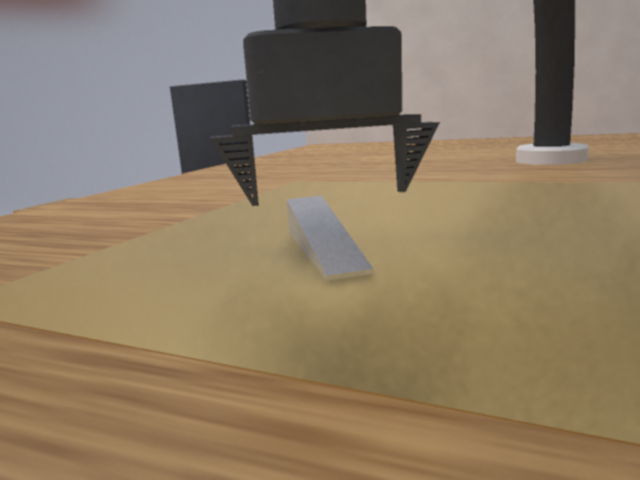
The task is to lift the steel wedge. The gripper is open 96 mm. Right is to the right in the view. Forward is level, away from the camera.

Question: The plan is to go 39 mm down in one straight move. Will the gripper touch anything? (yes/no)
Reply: yes
